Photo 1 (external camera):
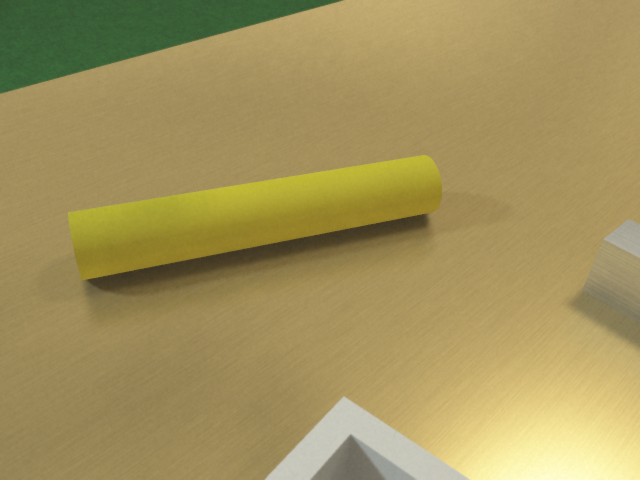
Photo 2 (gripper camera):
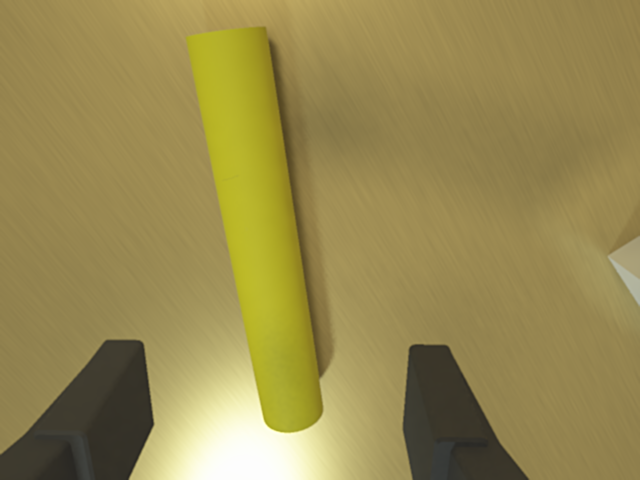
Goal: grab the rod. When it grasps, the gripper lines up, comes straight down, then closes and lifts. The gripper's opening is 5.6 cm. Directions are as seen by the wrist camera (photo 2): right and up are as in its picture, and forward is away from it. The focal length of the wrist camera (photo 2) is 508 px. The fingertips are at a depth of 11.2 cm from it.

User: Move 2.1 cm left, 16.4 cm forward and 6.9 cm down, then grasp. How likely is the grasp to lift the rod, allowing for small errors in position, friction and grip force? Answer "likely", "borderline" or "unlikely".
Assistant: unlikely

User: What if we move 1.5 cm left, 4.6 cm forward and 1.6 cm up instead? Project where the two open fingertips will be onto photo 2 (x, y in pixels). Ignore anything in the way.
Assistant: [152, 289] and [332, 292]

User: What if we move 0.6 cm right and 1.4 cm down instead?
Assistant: [176, 447] and [431, 452]

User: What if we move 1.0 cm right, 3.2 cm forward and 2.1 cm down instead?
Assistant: [222, 426] and [420, 430]

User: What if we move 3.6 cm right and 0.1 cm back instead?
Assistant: [313, 385] and [570, 389]
